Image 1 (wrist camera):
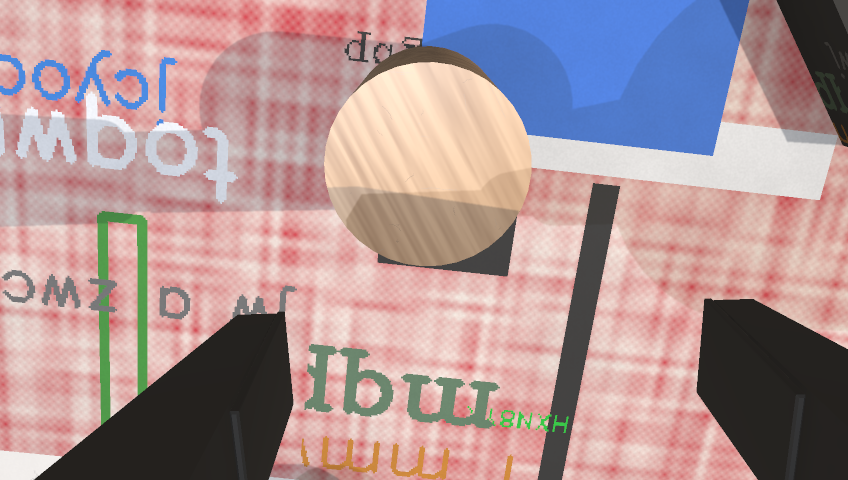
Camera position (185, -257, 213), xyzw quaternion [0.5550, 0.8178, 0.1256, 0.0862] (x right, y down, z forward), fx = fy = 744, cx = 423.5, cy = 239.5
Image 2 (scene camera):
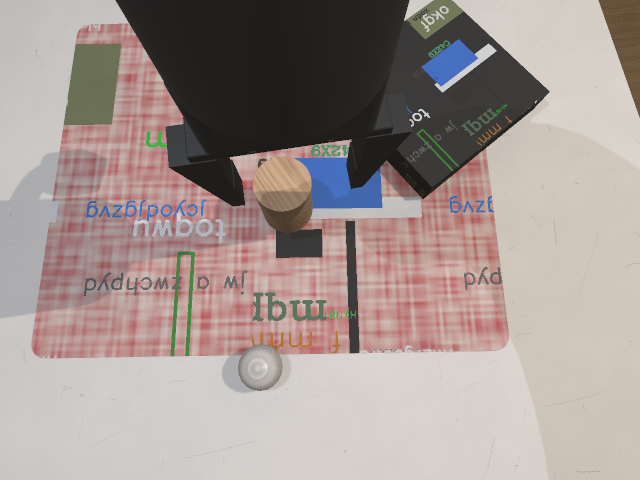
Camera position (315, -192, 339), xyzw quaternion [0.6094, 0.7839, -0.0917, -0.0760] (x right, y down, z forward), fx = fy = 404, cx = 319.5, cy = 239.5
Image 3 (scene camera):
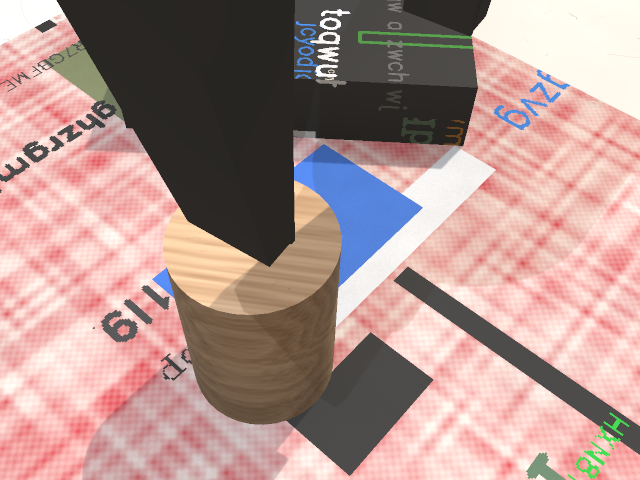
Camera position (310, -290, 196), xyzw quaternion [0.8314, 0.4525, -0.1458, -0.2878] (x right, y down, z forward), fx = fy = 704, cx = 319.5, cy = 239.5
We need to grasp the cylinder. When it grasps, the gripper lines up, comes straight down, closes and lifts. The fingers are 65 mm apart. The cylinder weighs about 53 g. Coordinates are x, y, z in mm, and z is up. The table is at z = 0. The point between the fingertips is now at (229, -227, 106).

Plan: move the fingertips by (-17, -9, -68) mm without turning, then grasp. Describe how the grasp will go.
It's held firmly, and lifts cleanly.
